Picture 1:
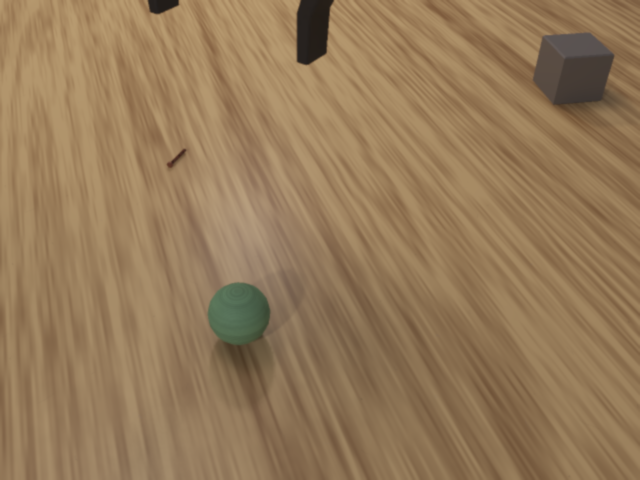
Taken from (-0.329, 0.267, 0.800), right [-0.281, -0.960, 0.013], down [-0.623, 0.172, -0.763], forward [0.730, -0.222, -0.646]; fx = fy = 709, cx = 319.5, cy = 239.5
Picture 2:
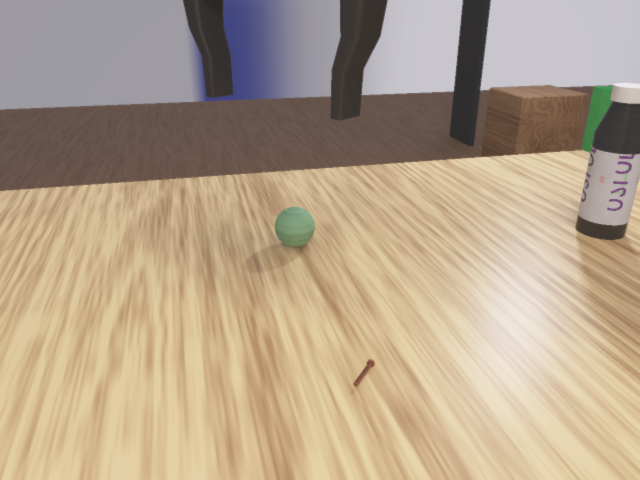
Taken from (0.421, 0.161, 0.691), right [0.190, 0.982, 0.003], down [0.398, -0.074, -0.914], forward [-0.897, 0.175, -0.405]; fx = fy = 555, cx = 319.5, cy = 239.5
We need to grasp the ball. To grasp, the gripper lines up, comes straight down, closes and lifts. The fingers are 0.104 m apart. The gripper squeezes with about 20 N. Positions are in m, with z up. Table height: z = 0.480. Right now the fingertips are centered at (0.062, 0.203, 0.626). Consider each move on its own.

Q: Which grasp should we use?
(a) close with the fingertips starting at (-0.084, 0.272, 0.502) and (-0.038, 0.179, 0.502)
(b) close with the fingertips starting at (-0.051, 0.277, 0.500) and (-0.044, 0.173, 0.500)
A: (b)
